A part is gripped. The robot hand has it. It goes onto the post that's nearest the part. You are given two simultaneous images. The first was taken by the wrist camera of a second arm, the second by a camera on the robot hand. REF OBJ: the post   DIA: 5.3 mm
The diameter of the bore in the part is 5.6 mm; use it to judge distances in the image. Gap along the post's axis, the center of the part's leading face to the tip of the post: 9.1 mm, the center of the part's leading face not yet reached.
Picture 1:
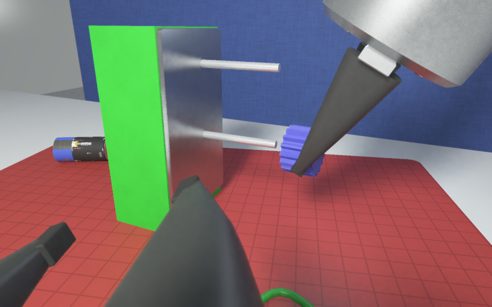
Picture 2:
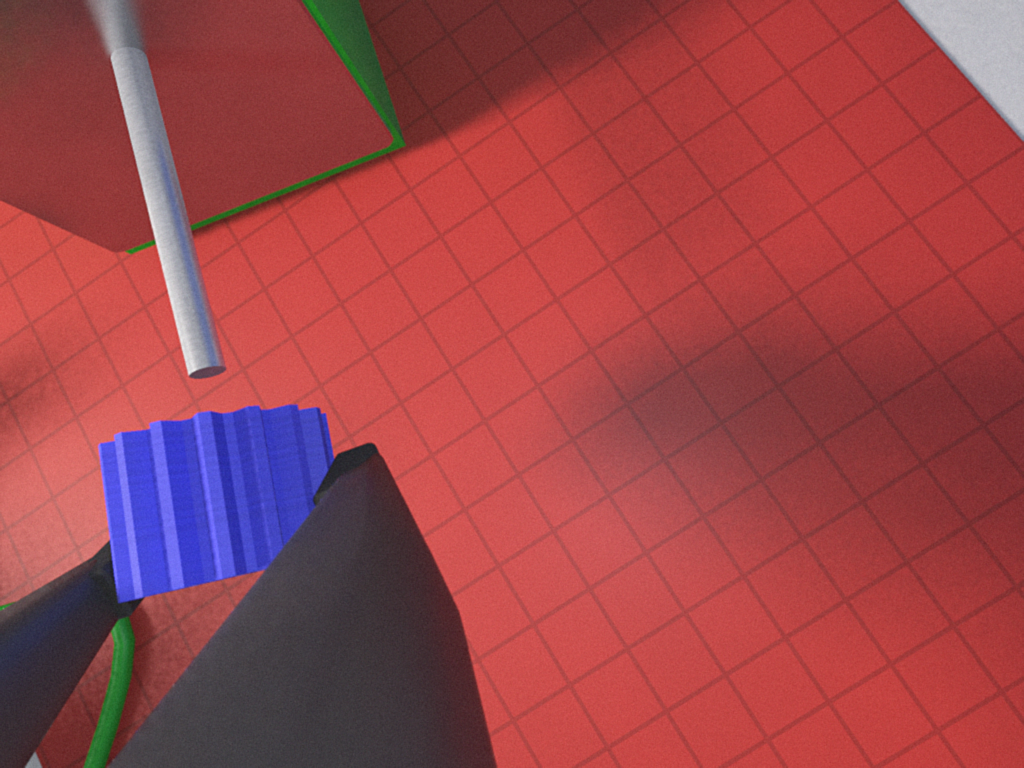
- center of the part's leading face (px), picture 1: (288, 147)
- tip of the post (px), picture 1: (276, 144)
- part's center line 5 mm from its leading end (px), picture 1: (295, 149)
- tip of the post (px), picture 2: (208, 372)
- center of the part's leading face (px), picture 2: (218, 432)
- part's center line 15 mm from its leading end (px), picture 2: (234, 533)
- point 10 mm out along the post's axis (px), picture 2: (223, 435)
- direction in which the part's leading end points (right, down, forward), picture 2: [-0.22, -0.96, 0.18]
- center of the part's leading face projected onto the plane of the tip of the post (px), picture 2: (204, 375)
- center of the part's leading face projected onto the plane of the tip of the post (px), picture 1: (275, 145)
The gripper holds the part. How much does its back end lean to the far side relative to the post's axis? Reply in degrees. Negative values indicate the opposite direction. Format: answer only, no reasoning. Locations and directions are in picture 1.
-5
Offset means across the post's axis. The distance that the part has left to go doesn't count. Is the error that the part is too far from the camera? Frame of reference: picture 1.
No
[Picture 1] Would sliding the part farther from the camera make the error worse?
No
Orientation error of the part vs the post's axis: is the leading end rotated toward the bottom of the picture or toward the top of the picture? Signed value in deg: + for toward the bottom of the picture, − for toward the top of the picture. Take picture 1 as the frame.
-2
